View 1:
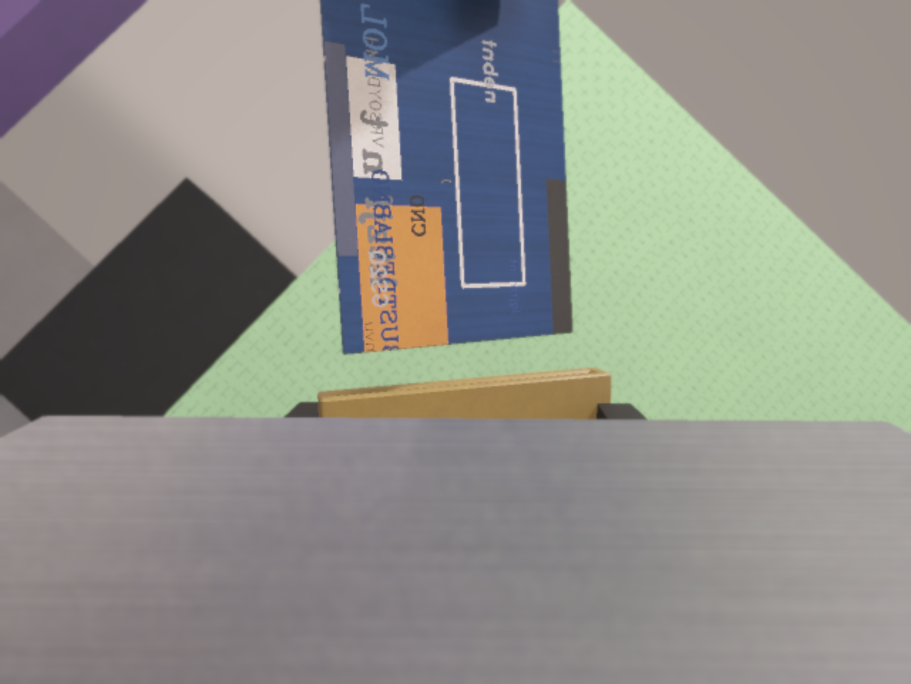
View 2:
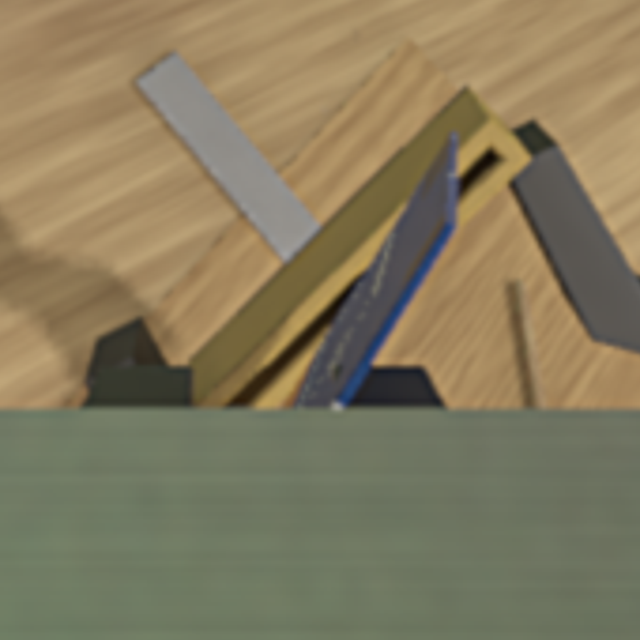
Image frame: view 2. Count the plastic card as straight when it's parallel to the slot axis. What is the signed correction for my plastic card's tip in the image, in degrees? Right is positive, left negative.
-4°
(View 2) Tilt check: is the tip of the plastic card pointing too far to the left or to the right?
right
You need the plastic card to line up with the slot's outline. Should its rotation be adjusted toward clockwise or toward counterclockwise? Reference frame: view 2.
It should be adjusted toward clockwise.
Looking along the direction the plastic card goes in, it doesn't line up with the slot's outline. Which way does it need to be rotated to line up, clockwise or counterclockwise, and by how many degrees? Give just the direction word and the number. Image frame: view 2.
clockwise 14
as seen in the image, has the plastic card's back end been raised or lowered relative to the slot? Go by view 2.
it's been raised.
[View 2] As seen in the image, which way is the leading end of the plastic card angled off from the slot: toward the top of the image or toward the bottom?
bottom
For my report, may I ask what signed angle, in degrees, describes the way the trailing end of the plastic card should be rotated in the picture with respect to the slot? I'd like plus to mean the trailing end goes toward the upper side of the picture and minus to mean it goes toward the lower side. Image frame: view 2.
-4°
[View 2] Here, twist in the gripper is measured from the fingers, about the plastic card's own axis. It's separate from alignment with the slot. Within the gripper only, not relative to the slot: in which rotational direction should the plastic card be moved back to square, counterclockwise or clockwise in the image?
Counterclockwise
